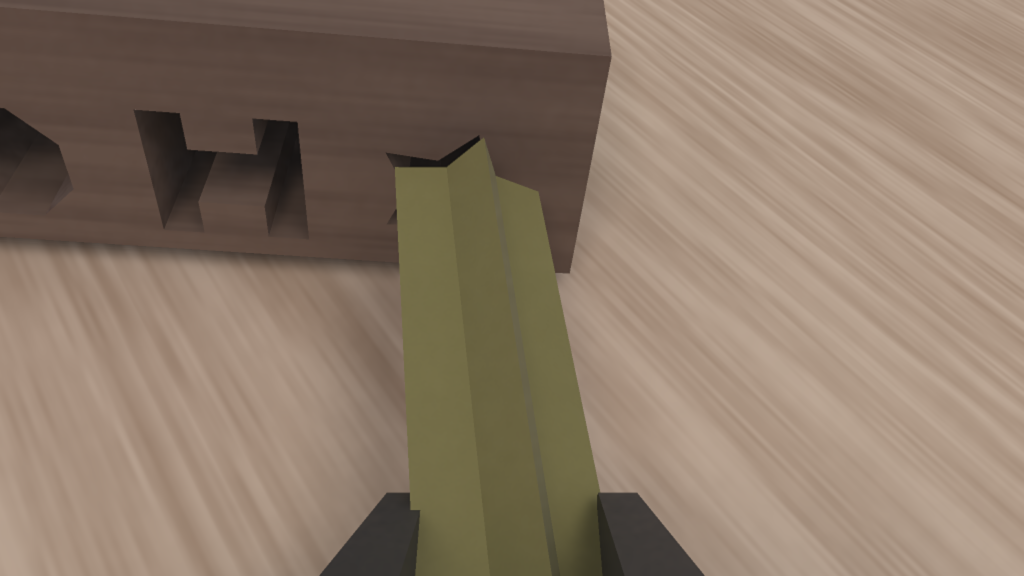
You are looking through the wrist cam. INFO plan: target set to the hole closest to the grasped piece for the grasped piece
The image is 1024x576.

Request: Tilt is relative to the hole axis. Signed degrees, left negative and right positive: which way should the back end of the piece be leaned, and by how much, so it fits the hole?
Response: -7°

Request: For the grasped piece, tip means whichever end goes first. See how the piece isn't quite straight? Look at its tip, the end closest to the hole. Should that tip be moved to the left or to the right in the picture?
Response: Right

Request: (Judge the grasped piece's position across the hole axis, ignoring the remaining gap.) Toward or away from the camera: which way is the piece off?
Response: Toward the camera

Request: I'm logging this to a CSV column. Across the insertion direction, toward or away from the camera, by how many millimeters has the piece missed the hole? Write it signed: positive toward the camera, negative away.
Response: 7.8

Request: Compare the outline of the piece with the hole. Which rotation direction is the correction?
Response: Clockwise

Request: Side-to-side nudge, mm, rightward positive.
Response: -2.6 mm

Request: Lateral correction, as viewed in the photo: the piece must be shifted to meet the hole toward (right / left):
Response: Left
